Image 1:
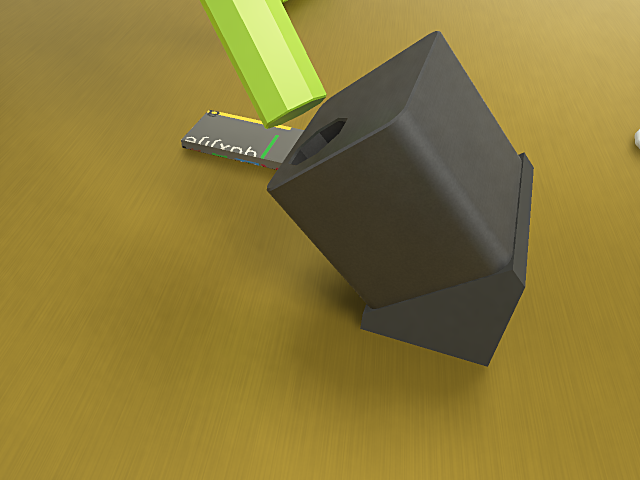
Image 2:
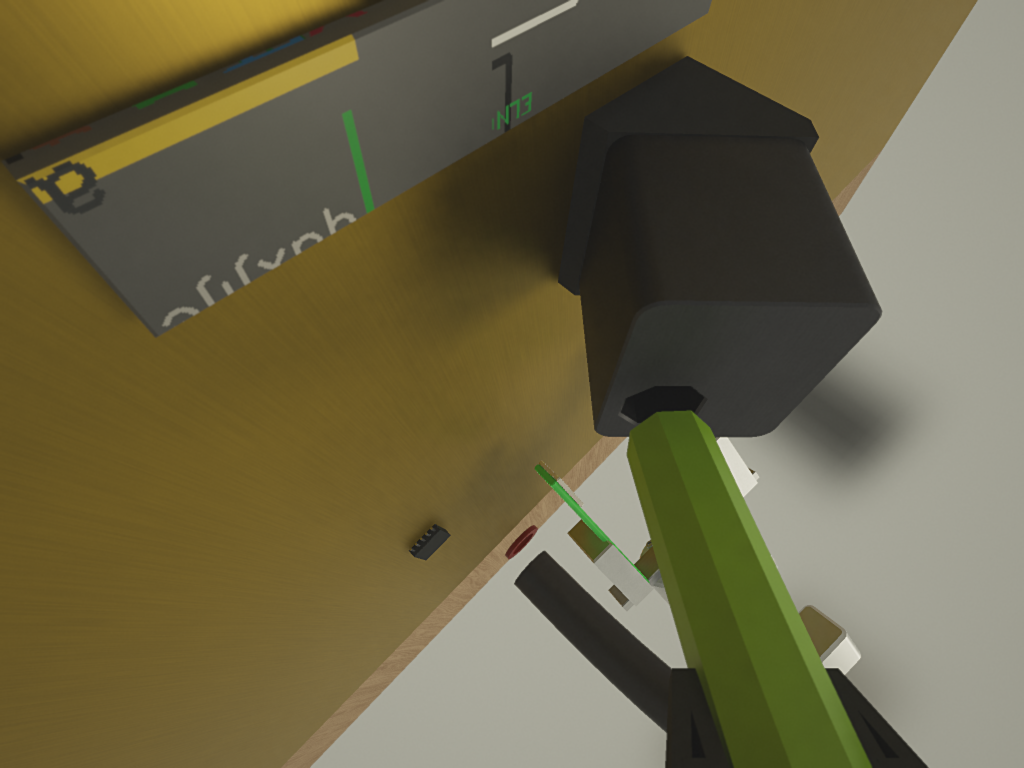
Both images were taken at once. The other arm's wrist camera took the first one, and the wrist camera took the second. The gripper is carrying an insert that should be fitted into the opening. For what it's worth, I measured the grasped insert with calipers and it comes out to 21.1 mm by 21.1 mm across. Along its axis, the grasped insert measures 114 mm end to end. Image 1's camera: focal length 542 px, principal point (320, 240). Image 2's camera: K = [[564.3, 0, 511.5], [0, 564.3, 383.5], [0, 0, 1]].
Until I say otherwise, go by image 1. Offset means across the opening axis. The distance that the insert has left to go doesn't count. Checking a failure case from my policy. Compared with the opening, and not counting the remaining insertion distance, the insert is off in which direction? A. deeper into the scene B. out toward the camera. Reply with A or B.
A
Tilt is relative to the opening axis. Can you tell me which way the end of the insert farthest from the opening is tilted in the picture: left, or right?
Right
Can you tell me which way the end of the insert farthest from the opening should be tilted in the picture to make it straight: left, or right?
Left
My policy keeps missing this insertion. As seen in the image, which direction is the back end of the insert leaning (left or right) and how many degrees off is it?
Right, 12 degrees
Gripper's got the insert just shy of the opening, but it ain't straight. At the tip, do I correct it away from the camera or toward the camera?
Away
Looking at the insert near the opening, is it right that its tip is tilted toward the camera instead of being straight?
Yes
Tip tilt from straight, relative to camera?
17° toward the camera.
